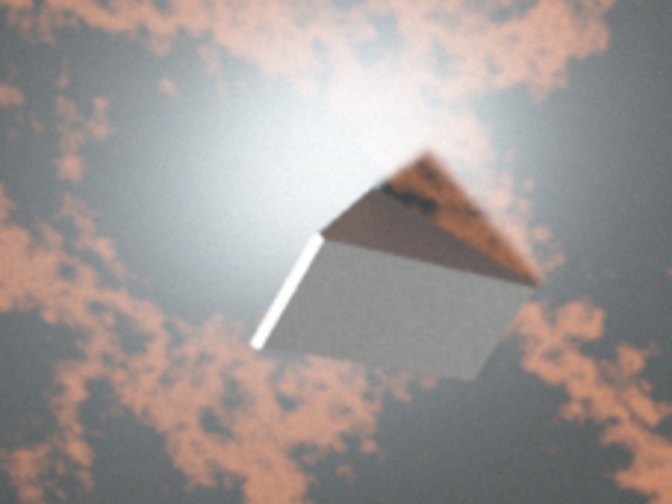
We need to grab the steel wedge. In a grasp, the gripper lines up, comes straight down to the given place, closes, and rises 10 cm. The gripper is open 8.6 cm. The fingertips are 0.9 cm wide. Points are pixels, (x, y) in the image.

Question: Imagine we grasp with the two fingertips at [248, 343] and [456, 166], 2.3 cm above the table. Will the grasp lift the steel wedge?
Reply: Yes.
